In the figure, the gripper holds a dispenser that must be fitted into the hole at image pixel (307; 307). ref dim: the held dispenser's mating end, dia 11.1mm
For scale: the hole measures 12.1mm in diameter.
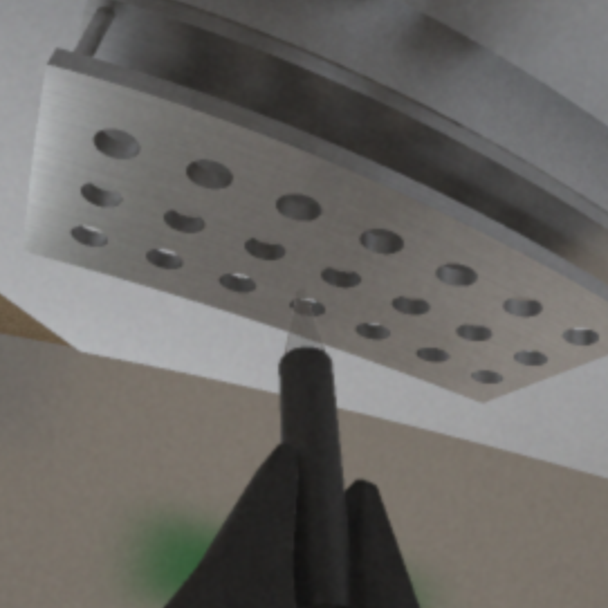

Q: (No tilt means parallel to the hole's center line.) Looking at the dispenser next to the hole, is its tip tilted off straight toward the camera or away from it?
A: Its tip is tilted off away from the camera.
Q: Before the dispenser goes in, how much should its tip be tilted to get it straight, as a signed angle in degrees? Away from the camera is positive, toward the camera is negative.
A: -21°
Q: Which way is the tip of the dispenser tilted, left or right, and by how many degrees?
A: Left, 10 degrees
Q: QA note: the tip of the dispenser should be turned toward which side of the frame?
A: Right
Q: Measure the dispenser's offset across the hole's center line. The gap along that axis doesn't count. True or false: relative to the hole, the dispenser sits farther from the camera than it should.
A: False
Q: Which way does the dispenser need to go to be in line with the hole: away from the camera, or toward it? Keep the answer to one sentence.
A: It needs to go away from the camera.
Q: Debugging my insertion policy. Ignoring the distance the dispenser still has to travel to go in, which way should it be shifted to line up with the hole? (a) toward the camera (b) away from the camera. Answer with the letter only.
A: b
